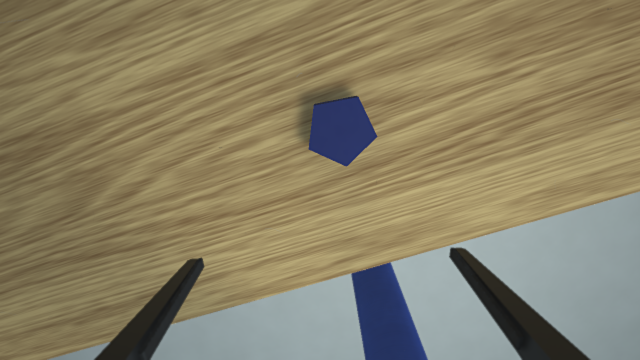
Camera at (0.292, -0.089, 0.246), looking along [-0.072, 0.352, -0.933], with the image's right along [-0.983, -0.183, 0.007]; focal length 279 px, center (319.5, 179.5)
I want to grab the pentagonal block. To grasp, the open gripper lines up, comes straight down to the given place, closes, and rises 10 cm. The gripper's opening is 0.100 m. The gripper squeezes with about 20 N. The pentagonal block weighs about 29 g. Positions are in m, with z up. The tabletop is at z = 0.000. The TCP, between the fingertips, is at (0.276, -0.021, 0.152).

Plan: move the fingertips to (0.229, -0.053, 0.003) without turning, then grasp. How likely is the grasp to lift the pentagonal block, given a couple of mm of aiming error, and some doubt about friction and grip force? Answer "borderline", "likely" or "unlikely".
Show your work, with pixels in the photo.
Open fingertips: (324, 132) and (438, 127)
Their height above the table: 0.003 m
Way in: a finger hits the pentagonal block at (324, 132).
Answer: unlikely

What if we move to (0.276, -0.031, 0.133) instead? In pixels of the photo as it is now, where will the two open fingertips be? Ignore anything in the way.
(220, 217) and (439, 208)

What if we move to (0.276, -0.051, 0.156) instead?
(202, 201) and (483, 189)

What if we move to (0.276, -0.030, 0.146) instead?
(209, 235) and (451, 225)

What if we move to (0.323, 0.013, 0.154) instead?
(90, 311) and (321, 302)
